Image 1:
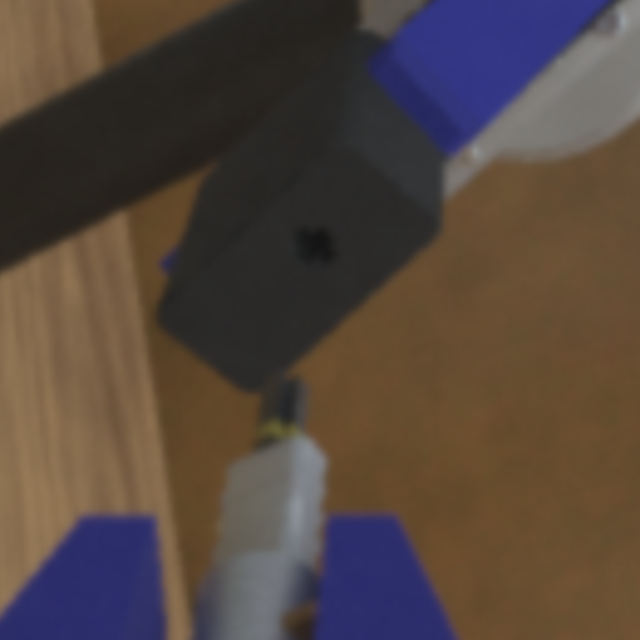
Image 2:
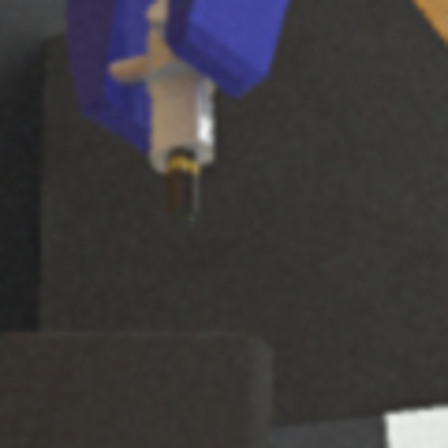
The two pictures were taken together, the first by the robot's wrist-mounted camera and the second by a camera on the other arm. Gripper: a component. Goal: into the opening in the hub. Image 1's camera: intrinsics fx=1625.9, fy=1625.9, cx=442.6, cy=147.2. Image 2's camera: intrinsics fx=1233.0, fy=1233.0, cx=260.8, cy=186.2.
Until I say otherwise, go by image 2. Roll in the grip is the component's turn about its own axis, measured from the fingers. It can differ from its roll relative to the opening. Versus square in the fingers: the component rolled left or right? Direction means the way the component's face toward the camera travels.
Right
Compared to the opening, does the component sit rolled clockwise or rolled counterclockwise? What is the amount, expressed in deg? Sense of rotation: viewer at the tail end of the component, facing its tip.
Unclear from this view: somewhere between 44° clockwise and 13° clockwise. A closer look or another angle would help.
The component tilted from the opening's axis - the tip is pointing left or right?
Right
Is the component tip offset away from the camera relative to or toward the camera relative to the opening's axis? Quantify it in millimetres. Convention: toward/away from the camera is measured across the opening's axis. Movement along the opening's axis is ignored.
Away, 0.6 mm
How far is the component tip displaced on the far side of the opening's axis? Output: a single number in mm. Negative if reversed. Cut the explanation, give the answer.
0.6
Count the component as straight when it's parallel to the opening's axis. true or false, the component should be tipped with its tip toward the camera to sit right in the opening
true
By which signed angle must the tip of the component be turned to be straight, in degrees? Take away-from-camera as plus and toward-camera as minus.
-5°
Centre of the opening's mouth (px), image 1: (313,247)
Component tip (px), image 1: (285,388)
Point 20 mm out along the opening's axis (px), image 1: (292,357)
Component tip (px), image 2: (182,214)
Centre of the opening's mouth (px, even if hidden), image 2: (162,380)
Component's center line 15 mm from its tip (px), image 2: (181,129)
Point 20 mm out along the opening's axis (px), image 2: (172,248)
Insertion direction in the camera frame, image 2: [0.00, 0.68, -0.73]
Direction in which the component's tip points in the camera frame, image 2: [0.05, 0.74, -0.67]
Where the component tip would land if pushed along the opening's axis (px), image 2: (170,384)
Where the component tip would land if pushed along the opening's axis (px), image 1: (314,238)
